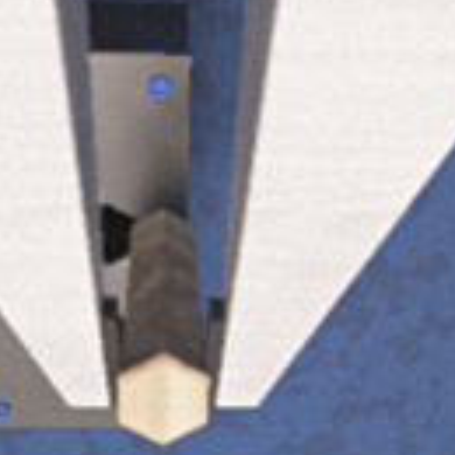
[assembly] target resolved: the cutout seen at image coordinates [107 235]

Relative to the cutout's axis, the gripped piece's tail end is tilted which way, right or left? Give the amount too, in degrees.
Left, 0.5°
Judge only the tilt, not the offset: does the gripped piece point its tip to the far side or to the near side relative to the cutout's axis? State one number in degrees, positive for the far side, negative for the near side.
+9.6
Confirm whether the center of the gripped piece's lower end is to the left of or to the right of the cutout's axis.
Right
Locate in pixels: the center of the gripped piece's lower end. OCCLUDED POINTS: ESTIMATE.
(163, 242)
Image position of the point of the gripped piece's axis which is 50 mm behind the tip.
(163, 350)
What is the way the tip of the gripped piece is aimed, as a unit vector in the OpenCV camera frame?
[-0.03, -0.51, 0.86]
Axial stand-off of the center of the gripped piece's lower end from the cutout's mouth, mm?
2 mm
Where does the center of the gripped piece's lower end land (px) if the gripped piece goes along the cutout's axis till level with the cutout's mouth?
(163, 236)
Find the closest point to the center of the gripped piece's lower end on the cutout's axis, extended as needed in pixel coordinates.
(107, 240)
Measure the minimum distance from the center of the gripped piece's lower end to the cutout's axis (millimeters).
11 mm
